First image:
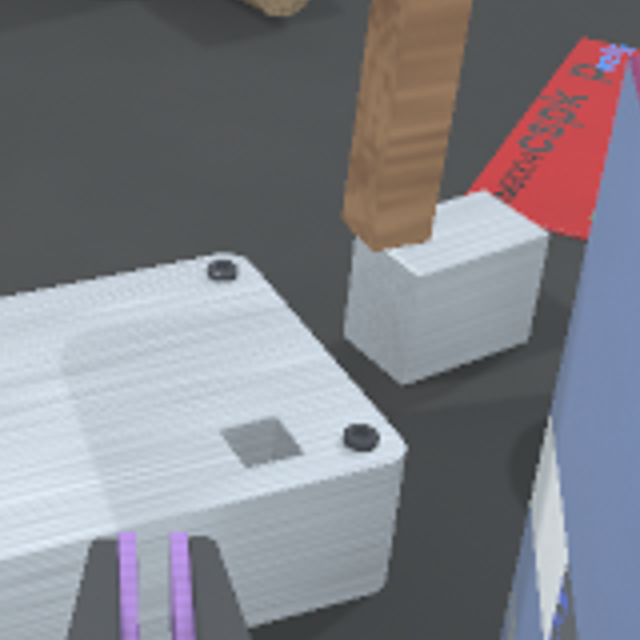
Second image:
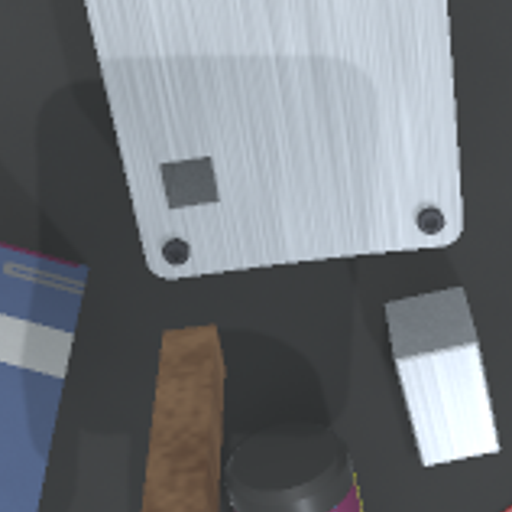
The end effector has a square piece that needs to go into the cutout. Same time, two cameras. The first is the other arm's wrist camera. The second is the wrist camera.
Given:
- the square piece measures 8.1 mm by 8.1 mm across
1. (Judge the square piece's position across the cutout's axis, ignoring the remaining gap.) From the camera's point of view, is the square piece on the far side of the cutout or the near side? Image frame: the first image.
The far side
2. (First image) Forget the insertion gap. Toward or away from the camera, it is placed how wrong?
Too far away from the camera
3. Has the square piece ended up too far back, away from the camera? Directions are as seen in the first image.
Yes
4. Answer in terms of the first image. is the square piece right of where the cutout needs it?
yes
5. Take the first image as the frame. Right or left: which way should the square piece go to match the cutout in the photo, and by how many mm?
Left, 12.7 mm
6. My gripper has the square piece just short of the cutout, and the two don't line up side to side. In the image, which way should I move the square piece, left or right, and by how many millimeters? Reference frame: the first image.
Left, 12.7 mm
